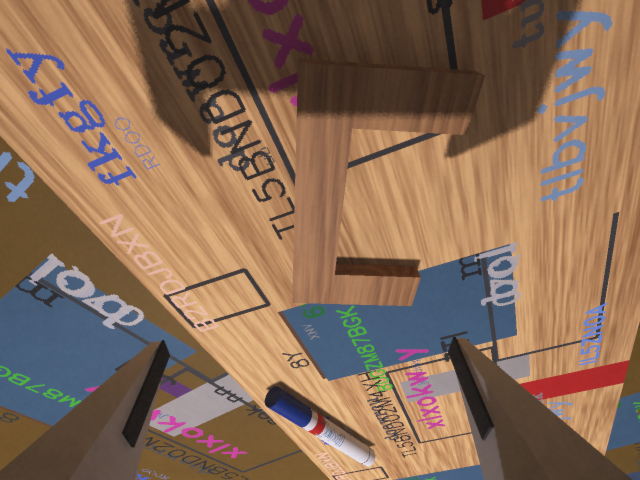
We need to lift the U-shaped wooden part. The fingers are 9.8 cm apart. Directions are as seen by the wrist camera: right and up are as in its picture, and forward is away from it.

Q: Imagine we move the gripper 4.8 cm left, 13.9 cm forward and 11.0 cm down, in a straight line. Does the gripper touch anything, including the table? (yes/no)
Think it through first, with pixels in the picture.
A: Path of the gripper's tip: [310, 345] to [252, 433]
Height above the table: 7.6 cm to 2.7 cm
Nothing is in the way.
Answer: no

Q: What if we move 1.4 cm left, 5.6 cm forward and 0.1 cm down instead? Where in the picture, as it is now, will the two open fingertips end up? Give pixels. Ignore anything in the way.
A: [189, 313] and [380, 312]

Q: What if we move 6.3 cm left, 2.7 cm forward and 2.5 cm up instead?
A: [47, 267] and [280, 265]

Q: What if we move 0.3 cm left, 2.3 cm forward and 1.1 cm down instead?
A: [187, 356] and [422, 353]

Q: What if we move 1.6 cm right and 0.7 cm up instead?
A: [215, 325] and [496, 322]
